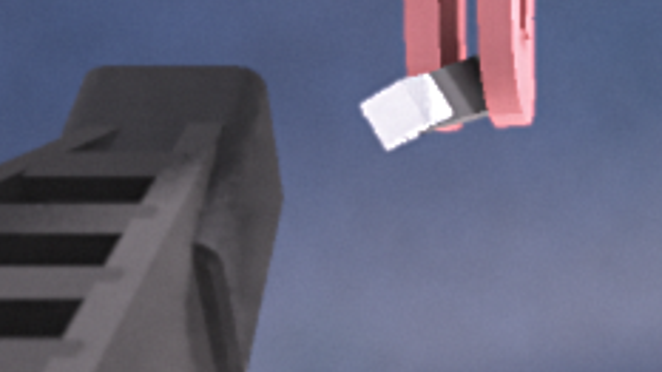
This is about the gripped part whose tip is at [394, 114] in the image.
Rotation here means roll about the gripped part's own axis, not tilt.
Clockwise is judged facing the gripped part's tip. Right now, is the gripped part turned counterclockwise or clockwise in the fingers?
counterclockwise

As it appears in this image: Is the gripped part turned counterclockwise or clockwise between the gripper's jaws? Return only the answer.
counterclockwise
